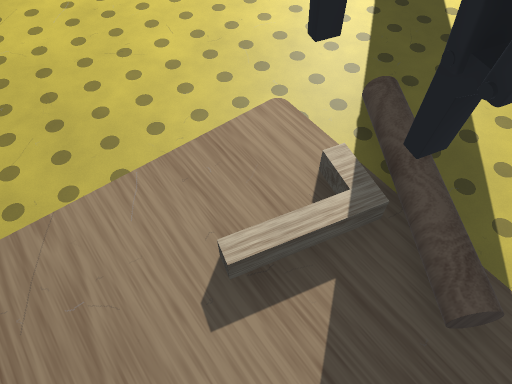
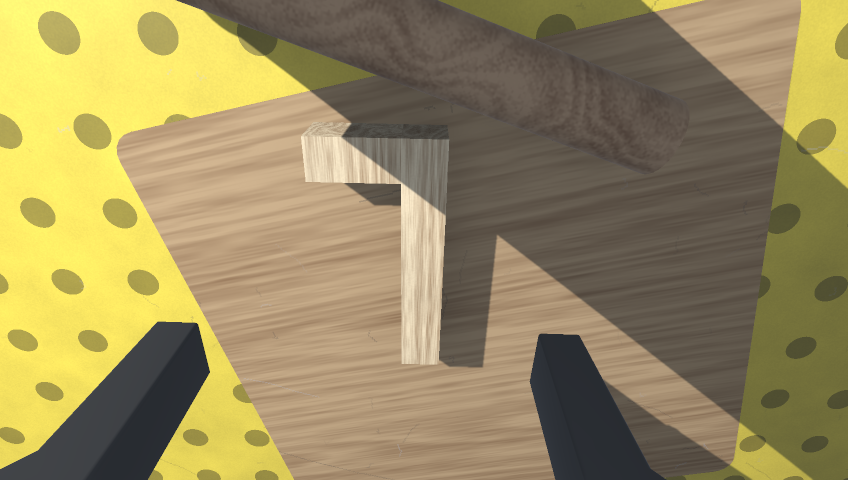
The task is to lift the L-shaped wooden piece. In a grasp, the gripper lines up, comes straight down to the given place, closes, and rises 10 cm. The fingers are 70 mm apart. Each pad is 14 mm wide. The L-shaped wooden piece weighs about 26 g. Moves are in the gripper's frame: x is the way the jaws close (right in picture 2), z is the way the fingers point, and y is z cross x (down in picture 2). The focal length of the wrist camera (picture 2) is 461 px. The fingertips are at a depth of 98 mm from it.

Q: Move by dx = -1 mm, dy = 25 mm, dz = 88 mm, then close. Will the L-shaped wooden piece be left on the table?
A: No.

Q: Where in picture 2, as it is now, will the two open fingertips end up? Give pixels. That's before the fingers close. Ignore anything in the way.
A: [306, 250] and [478, 255]
